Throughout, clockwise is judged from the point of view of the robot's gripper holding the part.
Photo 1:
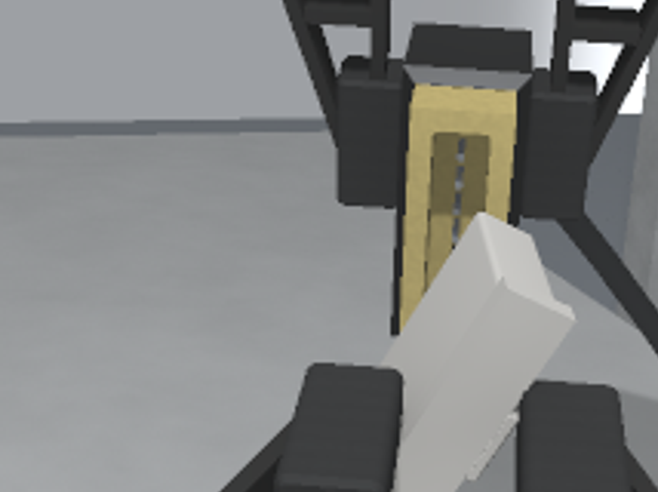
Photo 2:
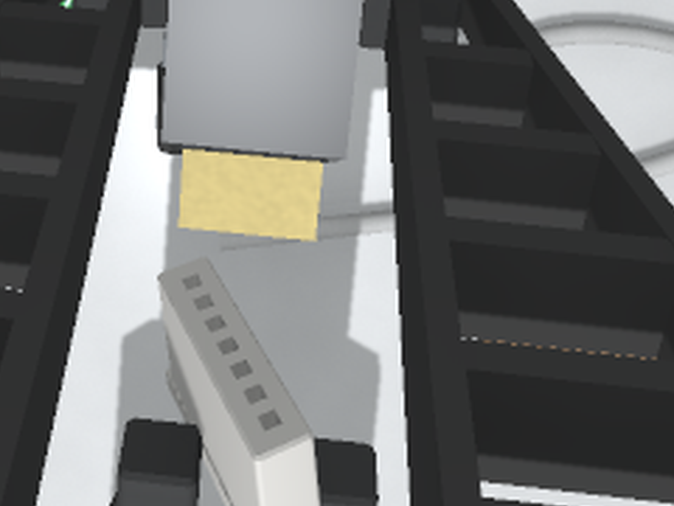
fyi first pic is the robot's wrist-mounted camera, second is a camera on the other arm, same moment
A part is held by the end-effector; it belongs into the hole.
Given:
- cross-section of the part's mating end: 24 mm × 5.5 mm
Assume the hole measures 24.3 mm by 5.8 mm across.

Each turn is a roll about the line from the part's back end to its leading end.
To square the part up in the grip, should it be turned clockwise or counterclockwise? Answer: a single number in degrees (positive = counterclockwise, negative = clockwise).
+27
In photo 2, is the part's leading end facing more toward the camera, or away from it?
toward
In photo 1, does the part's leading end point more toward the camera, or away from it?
away
